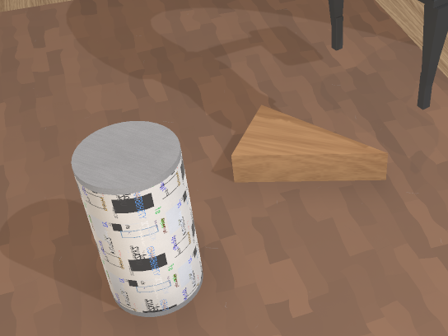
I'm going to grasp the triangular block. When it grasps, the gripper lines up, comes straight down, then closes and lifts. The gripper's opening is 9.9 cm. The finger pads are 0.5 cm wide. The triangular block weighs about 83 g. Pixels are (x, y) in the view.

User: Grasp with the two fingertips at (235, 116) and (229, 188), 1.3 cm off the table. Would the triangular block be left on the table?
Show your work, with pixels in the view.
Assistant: Way in: clear.
The fingers overlap it by 1.7 cm from their tips.
They only catch its edge, so the first finger pushes it aside.
Answer: Yes.
